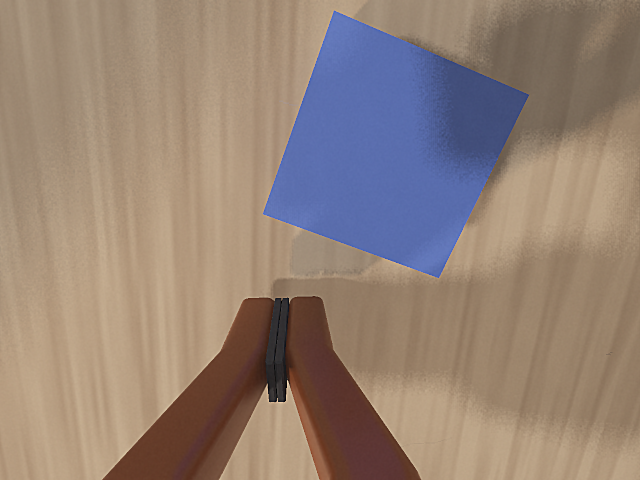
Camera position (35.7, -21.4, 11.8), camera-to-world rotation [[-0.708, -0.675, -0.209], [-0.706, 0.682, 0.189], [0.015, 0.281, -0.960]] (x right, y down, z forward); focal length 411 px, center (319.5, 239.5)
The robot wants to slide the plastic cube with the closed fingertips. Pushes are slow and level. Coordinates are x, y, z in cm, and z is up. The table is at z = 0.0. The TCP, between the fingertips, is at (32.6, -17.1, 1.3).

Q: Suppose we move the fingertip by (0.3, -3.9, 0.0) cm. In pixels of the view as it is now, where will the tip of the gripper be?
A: (377, 212)

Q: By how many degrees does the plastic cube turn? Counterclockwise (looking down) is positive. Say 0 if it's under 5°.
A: 23

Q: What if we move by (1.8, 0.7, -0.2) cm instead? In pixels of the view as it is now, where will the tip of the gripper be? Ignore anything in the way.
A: (219, 286)

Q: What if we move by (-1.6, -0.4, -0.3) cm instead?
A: (332, 335)

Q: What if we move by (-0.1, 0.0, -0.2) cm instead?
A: (287, 314)

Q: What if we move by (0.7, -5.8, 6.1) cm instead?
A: (567, 187)
